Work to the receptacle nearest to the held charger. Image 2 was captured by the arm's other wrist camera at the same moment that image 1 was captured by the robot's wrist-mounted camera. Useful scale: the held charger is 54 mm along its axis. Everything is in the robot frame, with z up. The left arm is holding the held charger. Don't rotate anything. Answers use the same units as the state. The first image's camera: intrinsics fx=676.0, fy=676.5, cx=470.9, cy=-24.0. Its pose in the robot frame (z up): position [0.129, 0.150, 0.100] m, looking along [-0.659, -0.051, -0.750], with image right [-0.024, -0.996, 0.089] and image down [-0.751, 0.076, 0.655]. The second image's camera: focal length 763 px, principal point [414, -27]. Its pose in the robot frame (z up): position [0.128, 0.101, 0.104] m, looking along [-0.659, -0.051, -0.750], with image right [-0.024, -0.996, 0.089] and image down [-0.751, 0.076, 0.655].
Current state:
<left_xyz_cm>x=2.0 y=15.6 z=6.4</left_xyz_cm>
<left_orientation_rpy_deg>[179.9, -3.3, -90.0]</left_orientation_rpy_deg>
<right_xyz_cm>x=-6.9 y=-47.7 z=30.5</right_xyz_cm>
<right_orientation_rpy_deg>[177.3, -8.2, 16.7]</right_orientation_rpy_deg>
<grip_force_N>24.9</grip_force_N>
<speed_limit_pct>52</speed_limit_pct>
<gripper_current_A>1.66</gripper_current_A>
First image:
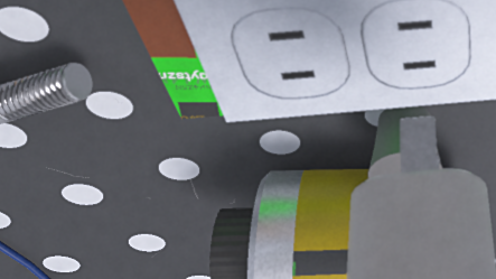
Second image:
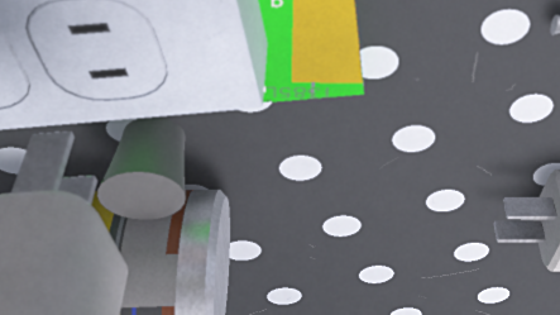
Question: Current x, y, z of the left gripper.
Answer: x=2.0 y=15.6 z=6.4
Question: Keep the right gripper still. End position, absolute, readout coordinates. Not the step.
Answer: x=-6.9 y=-47.7 z=30.5
